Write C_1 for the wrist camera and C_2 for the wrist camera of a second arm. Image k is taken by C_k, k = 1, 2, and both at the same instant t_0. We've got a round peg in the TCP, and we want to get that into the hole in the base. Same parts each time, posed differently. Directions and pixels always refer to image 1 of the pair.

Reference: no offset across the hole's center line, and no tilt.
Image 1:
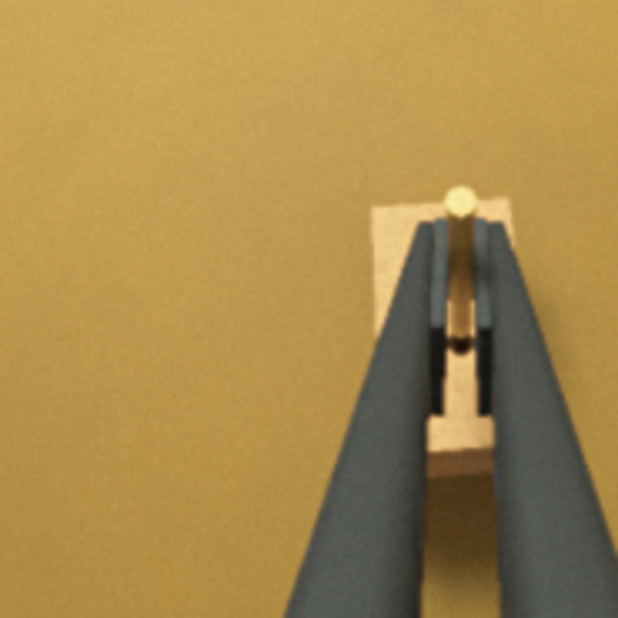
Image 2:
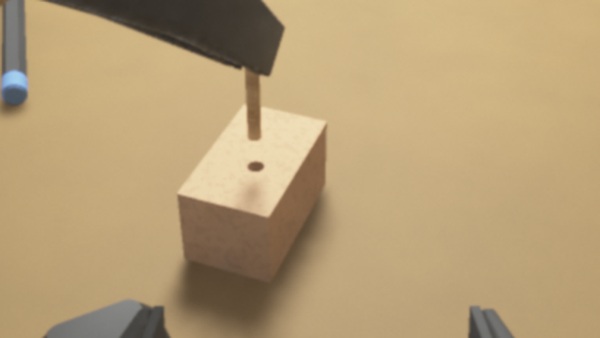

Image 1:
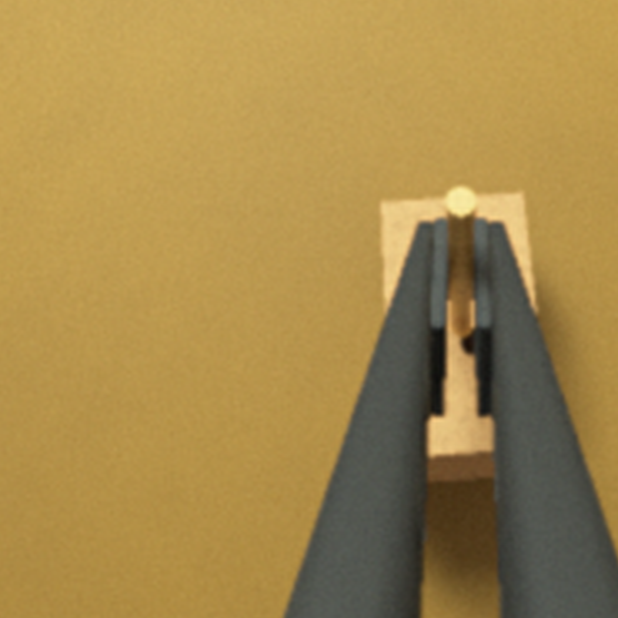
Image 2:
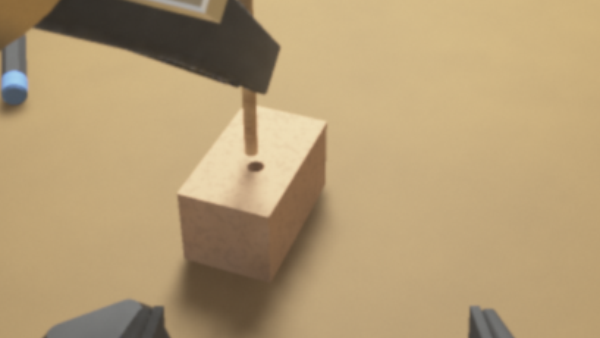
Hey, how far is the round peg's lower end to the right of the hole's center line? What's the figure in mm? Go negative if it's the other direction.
-2.4
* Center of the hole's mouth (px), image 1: (474, 342)
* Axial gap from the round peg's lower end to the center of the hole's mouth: 3.0 mm

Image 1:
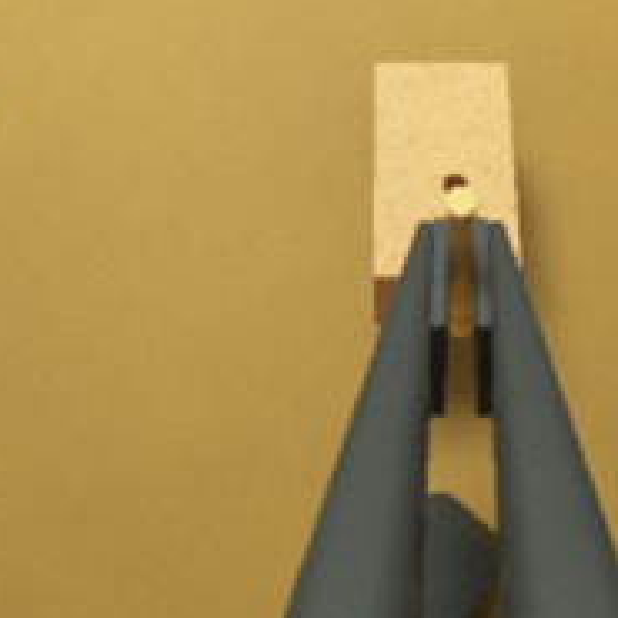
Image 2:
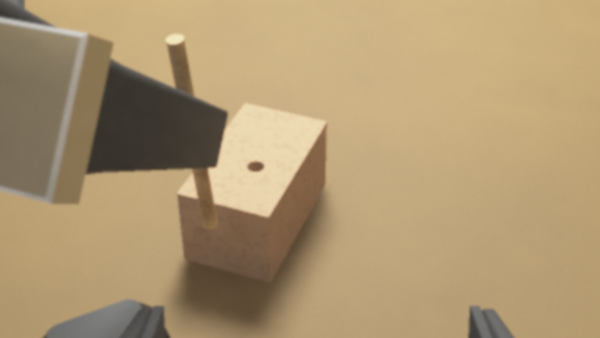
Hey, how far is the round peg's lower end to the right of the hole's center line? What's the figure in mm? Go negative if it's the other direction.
4.6
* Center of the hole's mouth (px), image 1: (455, 184)
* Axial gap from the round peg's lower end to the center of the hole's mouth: 2.7 mm
